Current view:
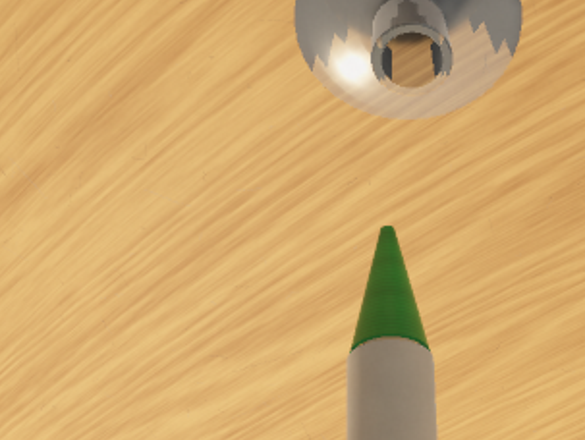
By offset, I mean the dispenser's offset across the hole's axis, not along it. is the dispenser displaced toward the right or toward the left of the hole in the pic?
toward the left
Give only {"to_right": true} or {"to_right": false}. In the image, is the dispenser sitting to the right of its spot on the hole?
{"to_right": false}
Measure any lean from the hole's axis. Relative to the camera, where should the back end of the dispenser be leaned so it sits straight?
Toward the camera
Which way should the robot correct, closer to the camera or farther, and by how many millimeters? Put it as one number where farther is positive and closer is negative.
-9.4 mm
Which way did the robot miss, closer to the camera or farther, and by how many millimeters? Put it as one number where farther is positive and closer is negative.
+9.4 mm
